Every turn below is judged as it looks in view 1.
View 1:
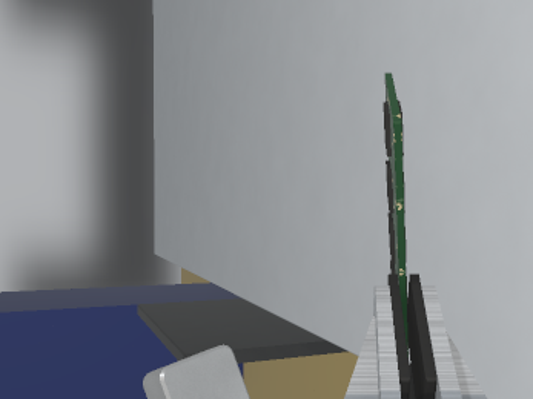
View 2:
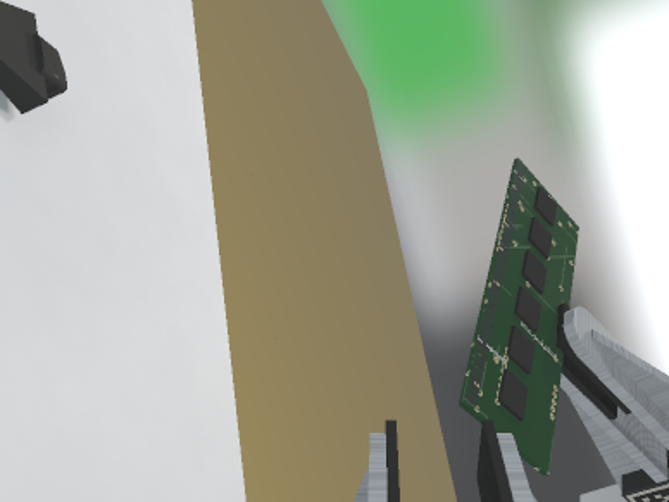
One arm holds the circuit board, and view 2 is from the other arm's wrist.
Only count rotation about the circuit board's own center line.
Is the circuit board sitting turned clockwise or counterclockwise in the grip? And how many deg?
Counterclockwise, 4°

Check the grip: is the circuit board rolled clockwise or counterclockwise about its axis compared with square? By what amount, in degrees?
Counterclockwise, 4°

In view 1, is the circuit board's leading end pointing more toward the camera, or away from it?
Away
